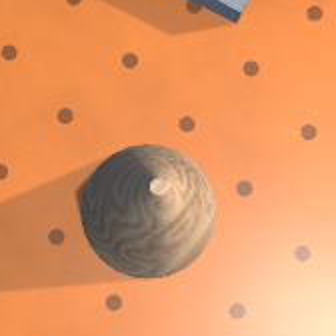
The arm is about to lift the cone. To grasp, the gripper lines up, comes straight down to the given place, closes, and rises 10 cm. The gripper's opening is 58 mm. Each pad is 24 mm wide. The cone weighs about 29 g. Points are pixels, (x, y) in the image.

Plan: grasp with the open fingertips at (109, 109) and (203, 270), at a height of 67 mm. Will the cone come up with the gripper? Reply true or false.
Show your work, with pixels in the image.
Way in: clear.
Between the pads: nothing. They close 3 mm short of it.
Answer: false
